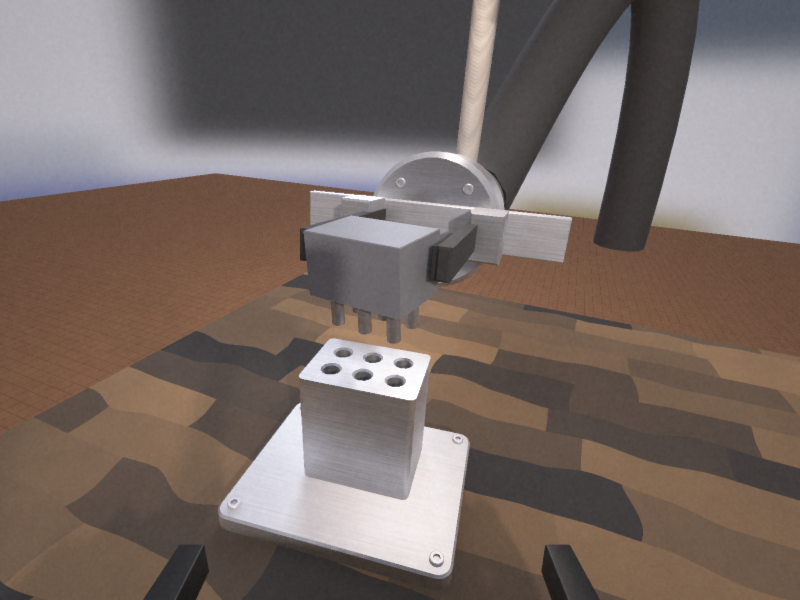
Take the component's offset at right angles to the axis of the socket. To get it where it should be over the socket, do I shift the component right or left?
left

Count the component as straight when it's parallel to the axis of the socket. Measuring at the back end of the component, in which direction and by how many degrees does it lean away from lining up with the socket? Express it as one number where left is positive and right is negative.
+3.1°

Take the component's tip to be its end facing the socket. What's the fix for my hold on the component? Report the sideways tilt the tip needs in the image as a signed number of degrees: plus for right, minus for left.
-3.1°

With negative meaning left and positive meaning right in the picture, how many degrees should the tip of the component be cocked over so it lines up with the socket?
-3.1°

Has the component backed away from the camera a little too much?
Yes

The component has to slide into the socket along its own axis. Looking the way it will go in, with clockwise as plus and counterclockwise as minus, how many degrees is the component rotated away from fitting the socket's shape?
+18.0°

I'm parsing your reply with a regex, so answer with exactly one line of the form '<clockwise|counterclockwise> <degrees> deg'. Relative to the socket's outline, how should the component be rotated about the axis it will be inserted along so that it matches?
counterclockwise 18.0 deg

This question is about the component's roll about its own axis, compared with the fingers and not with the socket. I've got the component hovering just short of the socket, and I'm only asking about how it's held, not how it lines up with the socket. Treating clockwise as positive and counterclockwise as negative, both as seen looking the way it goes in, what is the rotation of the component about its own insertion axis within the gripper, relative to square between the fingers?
14.0°

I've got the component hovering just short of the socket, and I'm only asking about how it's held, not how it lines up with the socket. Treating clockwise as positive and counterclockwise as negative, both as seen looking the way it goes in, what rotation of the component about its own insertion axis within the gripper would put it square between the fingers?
-14.0°

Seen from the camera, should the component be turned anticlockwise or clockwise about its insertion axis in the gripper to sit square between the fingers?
Anticlockwise
